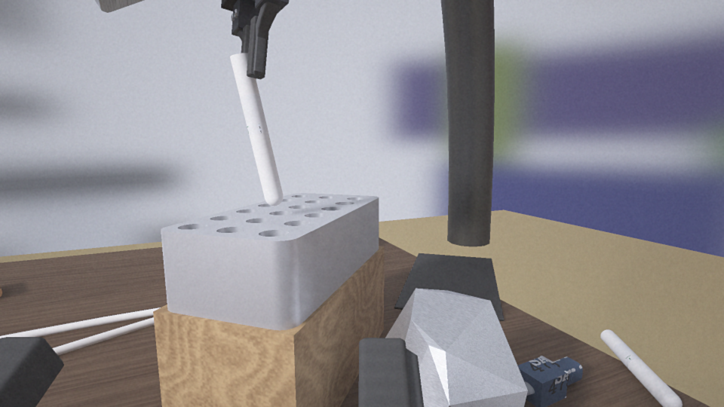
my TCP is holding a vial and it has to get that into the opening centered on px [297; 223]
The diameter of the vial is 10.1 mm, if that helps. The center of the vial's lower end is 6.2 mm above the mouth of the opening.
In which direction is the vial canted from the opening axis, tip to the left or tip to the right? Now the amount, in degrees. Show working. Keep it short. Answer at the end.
Tip at (276, 205)
50 mm back along its center line: (254, 114)
If it were straight, that would be at (272, 112)
The difference has a component of 18.3 px to the left
At about 1.95 px/mm, that's 18.3 / 1.95 = 9.4 mm
Its back end leans asin(9.4 / 50) = 11° that way, so its tip points to the right
So: Right, 11 degrees

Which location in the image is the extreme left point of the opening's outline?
(284, 223)

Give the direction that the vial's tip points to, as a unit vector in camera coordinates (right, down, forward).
[0.18, 0.96, 0.21]

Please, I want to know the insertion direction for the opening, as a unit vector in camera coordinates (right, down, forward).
[0.00, 0.99, 0.16]

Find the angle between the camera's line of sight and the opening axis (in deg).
78 degrees

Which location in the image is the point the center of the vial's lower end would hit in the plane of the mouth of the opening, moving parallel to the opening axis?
(276, 216)
